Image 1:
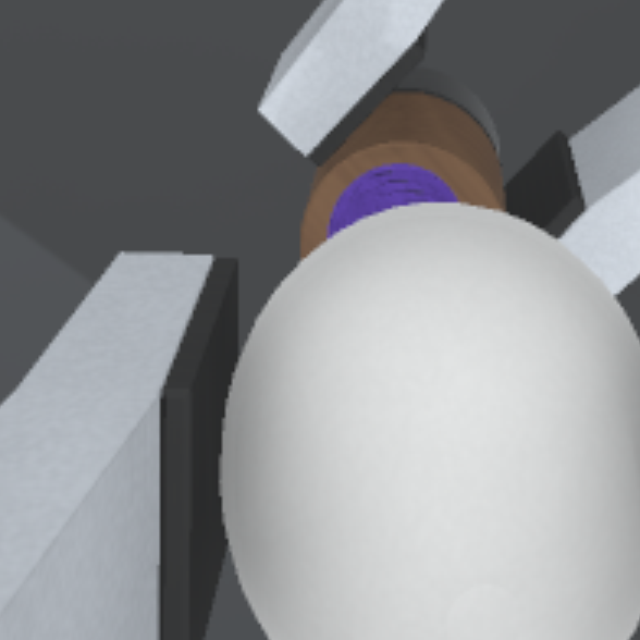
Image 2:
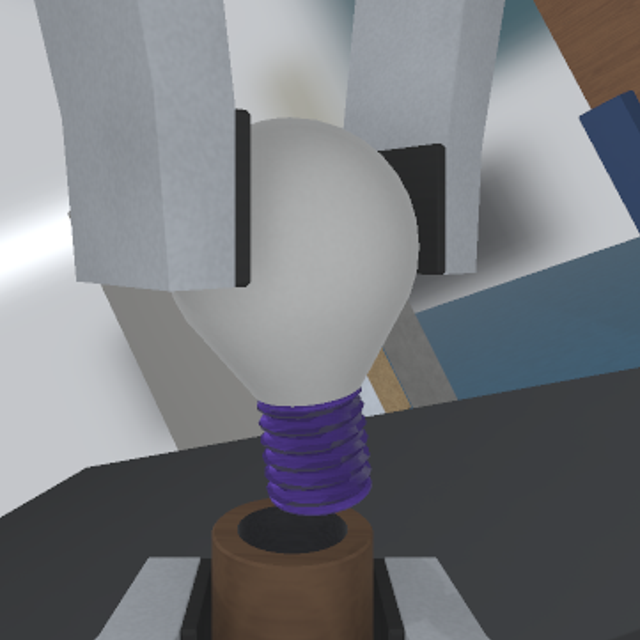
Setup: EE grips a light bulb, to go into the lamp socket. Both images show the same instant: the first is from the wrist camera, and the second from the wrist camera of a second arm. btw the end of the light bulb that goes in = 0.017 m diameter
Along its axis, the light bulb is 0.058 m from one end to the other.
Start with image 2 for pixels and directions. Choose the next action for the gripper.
Tilt the light bulb's back end 7° to the right and 6° further from the camera, pivoting on its leading end. Move the light bulb 4.5 mm to the left and 3.6 mm further from the camera. Then guide it straight in.
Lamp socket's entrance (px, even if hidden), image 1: (404, 248)
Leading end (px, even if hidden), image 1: (395, 230)
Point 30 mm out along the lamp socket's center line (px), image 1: (392, 392)
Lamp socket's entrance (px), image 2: (292, 527)
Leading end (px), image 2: (320, 490)
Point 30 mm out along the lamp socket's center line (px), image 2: (292, 344)
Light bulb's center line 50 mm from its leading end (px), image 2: (282, 175)
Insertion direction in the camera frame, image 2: [0.00, 1.00, 0.00]
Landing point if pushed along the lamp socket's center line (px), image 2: (320, 537)
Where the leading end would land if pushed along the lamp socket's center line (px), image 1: (398, 202)
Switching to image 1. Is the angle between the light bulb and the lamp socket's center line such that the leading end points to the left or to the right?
Left
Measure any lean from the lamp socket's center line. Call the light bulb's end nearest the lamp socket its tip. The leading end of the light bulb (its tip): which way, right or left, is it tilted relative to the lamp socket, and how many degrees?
Left, 9°
